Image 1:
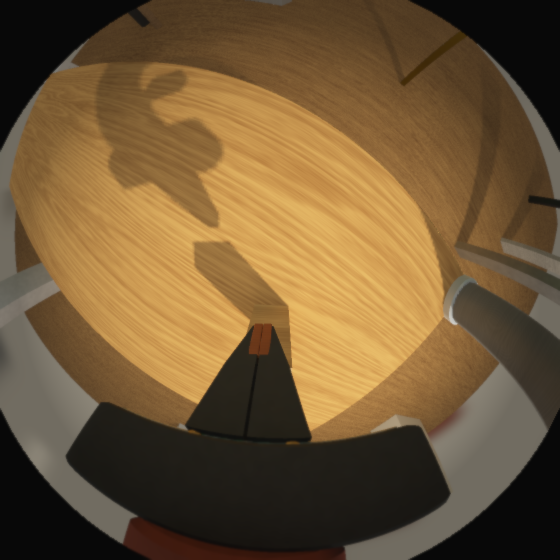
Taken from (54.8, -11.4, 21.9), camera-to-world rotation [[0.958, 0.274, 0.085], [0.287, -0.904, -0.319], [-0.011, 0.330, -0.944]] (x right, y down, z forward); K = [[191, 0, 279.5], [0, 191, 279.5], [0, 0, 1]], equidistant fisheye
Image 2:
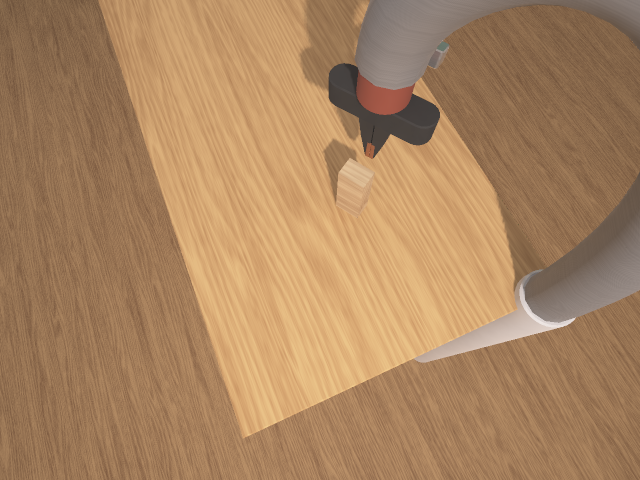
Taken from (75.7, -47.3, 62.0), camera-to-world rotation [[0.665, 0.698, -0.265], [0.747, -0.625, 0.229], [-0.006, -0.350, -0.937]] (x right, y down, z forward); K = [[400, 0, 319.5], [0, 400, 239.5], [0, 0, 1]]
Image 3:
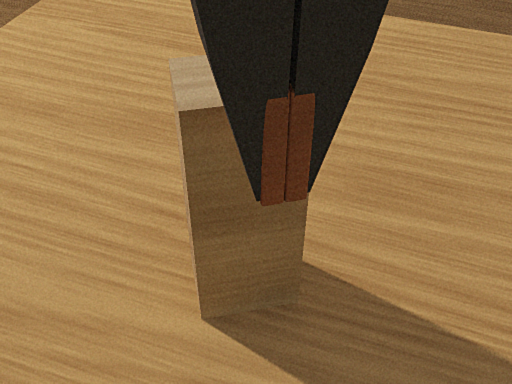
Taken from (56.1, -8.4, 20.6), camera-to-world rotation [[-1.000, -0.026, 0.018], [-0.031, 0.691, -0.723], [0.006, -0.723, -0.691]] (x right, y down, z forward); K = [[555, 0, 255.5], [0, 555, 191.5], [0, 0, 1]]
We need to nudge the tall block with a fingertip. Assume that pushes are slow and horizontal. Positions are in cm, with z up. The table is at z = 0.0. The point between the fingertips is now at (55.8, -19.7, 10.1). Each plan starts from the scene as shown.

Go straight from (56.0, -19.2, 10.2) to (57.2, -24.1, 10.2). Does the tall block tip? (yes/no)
yes

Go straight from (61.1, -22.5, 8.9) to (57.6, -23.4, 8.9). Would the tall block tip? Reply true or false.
true

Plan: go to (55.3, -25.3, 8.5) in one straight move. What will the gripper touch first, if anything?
The tall block

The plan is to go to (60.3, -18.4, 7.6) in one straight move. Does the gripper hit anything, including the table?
No.
